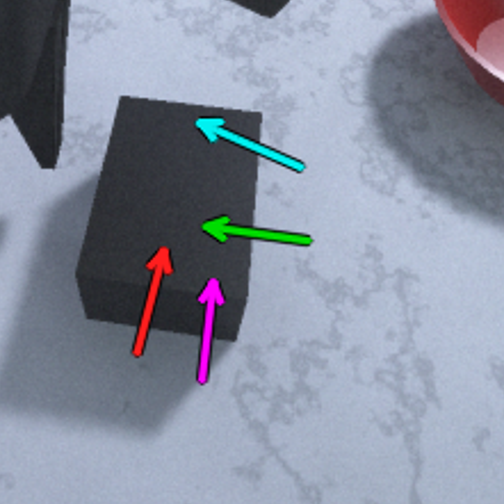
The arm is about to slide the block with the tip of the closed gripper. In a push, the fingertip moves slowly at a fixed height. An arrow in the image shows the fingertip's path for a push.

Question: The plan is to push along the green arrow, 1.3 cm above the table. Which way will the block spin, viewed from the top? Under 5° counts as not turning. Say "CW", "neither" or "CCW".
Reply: neither
